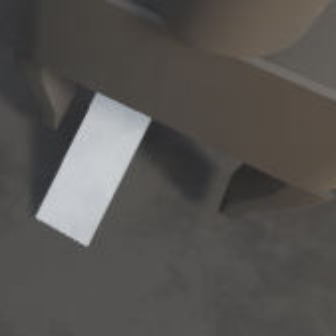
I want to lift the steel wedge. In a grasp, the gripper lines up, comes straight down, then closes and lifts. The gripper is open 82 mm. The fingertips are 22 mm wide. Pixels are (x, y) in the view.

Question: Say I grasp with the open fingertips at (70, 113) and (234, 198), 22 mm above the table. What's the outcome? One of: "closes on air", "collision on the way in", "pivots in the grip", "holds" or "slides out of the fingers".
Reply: holds
